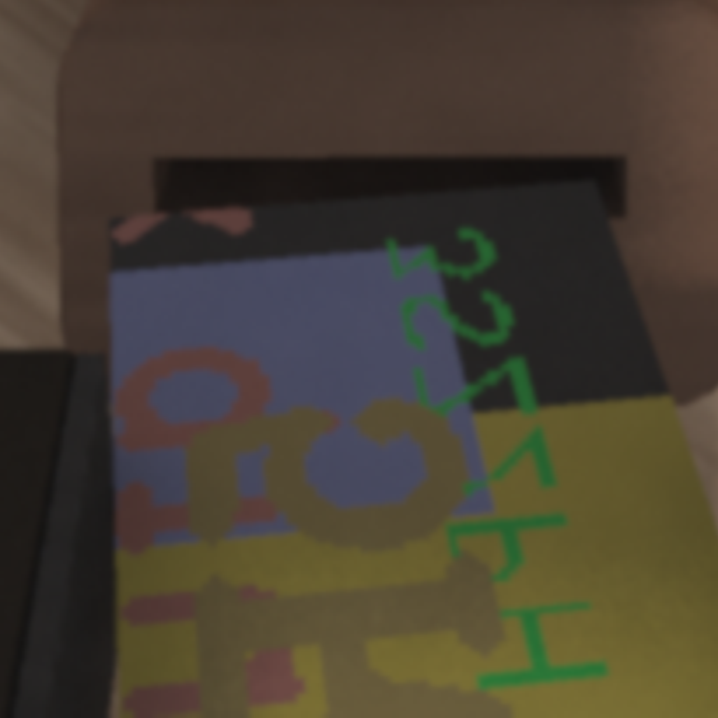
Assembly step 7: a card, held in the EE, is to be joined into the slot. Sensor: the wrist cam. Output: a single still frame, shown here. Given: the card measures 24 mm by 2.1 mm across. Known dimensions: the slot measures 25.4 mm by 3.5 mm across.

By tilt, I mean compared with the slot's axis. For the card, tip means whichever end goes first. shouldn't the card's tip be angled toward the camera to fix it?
no

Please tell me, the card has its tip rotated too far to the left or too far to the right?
Too far to the left.

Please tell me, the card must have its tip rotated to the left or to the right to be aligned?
To the right.

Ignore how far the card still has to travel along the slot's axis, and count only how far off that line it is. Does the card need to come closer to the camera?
No.

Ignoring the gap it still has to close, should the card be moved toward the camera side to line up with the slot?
No

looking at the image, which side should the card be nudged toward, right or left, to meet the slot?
right

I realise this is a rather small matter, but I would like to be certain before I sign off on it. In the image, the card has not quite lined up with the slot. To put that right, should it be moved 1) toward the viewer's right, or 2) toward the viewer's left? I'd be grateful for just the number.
1
